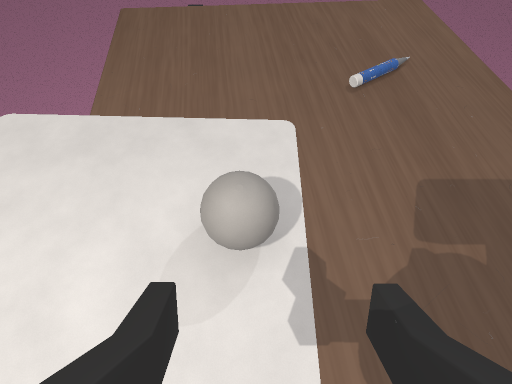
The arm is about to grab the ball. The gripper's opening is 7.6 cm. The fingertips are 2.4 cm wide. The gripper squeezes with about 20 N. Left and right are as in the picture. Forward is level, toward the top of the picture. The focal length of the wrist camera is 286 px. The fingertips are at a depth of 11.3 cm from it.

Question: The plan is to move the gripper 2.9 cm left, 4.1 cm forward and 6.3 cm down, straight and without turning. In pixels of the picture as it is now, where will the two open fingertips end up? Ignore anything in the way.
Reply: (162, 263) and (278, 264)

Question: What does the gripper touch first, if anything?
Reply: Nothing

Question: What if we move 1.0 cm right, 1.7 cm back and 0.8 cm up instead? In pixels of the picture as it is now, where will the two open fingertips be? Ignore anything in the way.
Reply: (195, 355) and (418, 355)

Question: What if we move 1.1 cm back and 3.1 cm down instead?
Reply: (187, 349) and (351, 350)
